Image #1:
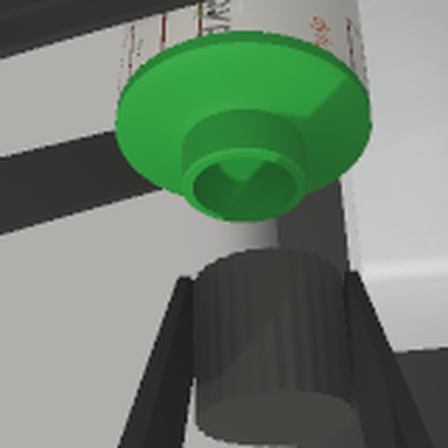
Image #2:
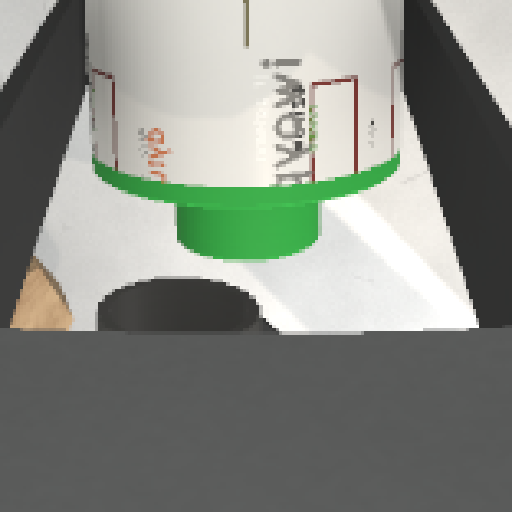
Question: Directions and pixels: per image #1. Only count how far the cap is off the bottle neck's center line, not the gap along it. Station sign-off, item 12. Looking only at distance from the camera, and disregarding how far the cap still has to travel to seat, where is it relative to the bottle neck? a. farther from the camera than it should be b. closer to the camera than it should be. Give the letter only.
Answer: a
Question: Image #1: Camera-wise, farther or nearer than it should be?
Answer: Farther
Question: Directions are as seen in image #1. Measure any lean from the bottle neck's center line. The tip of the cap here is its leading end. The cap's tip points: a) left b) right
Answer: a
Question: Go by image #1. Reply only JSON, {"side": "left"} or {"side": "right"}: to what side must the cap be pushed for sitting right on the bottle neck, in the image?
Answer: {"side": "left"}
